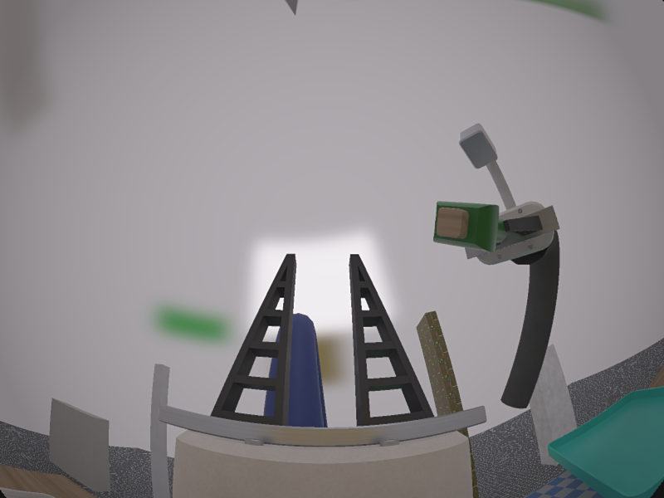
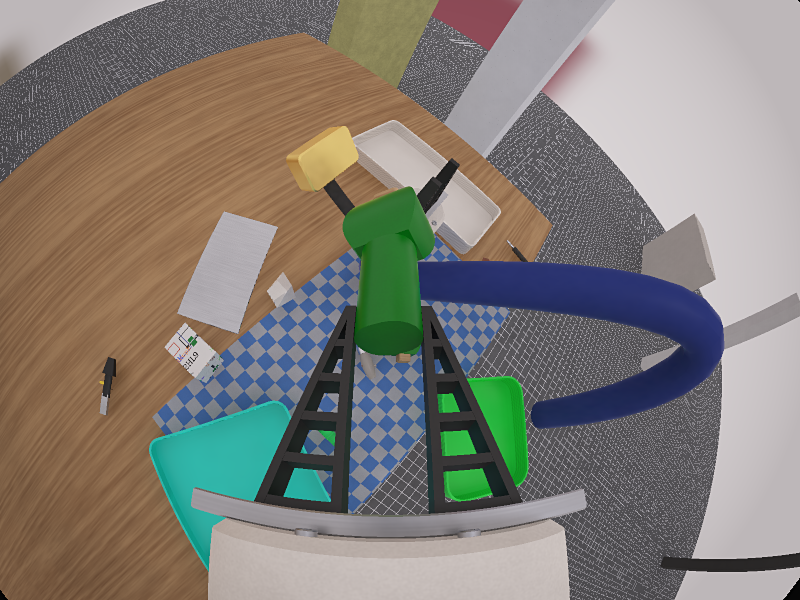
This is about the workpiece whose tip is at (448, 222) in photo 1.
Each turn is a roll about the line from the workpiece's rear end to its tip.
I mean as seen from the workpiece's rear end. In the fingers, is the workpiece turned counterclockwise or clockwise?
counterclockwise
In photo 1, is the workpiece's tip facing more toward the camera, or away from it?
toward
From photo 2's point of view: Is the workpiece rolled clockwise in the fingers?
no
